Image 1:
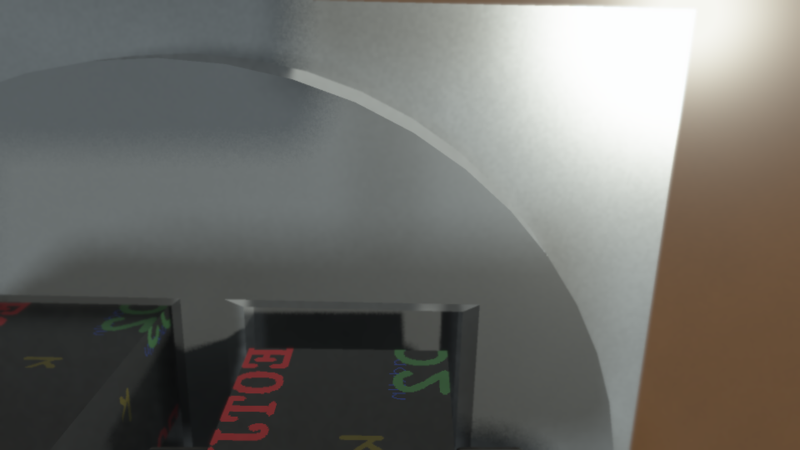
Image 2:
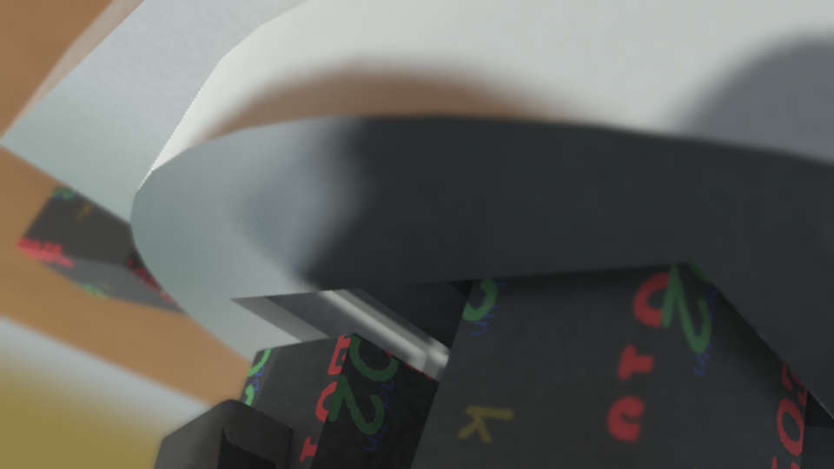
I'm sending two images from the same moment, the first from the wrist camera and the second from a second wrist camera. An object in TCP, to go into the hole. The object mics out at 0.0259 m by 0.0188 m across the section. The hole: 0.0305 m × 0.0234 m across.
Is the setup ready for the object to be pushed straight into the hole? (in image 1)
Not yet. Swing the object's rear end 7° towards the camera, pivoting on its tip. Then push it straight in.
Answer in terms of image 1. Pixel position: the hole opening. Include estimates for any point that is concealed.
(352, 390)
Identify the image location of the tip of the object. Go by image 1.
(350, 404)
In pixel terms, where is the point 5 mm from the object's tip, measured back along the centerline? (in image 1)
(347, 429)
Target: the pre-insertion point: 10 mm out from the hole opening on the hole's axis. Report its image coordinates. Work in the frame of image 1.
(346, 433)
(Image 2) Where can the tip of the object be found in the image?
(384, 383)
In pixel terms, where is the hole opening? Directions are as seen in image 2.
(391, 360)
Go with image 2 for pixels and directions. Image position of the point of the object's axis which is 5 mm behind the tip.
(373, 423)
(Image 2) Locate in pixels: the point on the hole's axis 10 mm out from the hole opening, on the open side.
(362, 438)
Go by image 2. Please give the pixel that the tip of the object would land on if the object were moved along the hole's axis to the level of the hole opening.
(392, 360)
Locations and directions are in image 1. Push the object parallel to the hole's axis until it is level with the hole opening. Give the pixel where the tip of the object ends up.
(352, 392)
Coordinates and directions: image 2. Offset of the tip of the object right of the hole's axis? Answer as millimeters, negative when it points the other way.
0.1
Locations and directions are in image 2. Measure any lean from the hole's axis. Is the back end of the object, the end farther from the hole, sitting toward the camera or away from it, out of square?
Toward the camera
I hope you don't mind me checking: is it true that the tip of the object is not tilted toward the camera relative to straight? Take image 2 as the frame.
Yes
